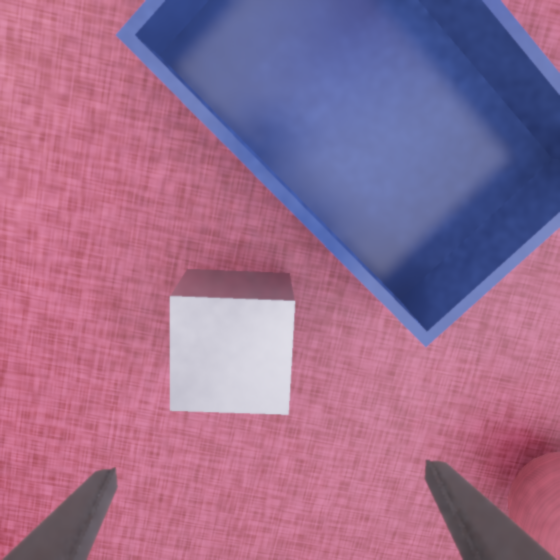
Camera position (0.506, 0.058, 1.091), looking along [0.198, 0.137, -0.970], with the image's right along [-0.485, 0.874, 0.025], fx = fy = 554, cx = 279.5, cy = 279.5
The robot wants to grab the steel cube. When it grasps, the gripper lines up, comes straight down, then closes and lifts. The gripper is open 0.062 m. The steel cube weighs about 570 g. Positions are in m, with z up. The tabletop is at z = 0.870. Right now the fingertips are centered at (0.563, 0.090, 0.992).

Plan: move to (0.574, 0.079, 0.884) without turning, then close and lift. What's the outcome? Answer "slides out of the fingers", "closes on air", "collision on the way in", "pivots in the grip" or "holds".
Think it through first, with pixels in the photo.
Open fingertips: (151, 326) and (309, 323)
Their height above the table: 0.014 m
Way in: clear.
The fingers overlap it by 0.028 m from their tips.
Width at the pads: 0.042 m
Once gripped, the pads press on it head-on.
Weight: about 570 g
Center of mass: (234, 336), 0.003 m horizontally from the middle of where it's gripped
The pads can hold that.
Answer: holds

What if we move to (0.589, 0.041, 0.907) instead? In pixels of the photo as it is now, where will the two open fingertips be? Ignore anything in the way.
(19, 334) and (198, 330)

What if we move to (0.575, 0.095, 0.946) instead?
(157, 426) and (373, 421)

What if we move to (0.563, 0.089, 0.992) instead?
(112, 474) and (420, 466)

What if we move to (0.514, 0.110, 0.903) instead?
(300, 240) and (479, 237)

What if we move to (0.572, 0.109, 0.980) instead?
(188, 515) and (458, 507)

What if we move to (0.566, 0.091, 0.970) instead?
(139, 436) and (396, 430)
